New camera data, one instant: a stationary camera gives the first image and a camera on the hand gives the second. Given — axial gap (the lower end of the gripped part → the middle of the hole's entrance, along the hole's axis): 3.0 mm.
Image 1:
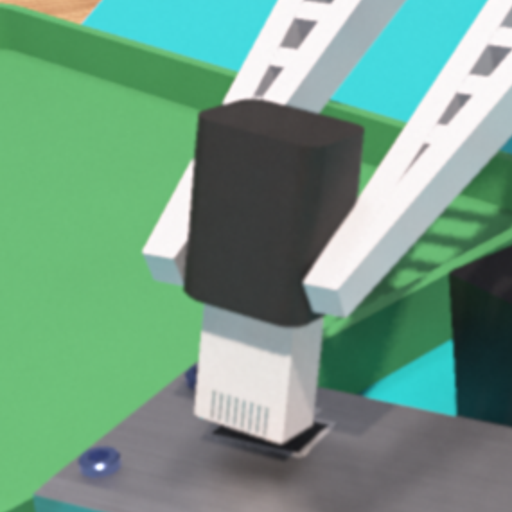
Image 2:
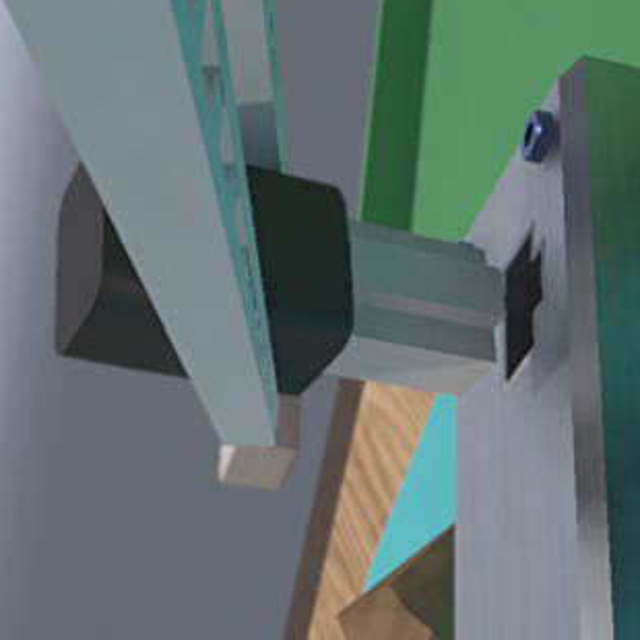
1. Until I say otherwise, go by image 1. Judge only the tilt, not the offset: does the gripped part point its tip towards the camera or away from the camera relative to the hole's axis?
Towards

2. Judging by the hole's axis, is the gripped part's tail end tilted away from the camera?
Yes

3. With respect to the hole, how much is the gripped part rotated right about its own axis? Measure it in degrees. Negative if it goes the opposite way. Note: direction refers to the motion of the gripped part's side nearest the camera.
0

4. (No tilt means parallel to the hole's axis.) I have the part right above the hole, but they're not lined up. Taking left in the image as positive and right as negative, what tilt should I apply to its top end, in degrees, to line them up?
11°

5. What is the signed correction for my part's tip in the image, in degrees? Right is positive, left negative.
11°

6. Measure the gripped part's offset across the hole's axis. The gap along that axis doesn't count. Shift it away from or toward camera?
Away

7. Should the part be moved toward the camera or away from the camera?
away from the camera

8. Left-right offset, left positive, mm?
2 mm

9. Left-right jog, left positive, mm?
-2 mm
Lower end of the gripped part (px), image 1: [253, 421]
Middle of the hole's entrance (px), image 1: [270, 429]
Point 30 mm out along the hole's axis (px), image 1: [244, 195]
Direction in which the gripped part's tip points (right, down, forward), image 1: [-0.15, 0.93, 0.33]
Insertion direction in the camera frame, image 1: [0.01, 0.89, 0.45]
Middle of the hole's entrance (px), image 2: [519, 307]
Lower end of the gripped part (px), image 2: [474, 323]
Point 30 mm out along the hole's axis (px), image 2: [179, 244]
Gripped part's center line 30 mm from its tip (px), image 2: [150, 258]
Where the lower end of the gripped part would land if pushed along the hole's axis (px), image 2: [506, 329]
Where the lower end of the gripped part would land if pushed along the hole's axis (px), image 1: [256, 444]

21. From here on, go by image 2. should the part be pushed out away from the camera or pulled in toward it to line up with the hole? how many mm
pulled in toward the camera, 3 mm
